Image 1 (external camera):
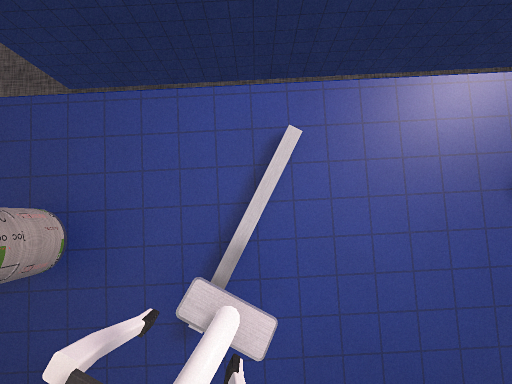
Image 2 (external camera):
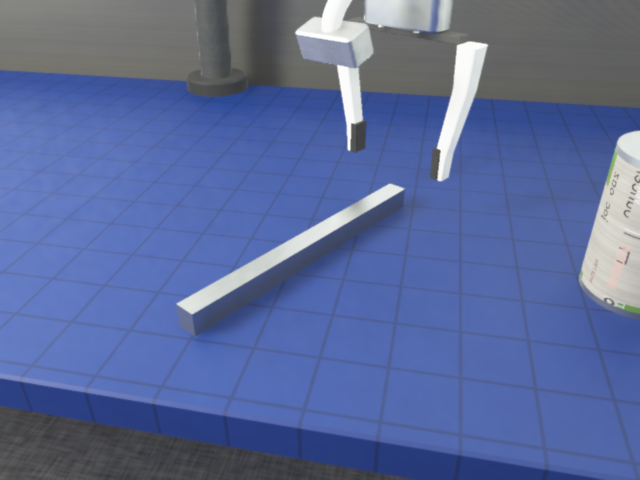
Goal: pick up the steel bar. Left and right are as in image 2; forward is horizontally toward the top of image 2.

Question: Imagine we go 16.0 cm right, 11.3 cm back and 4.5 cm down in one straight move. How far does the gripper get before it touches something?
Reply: About 11.2 cm
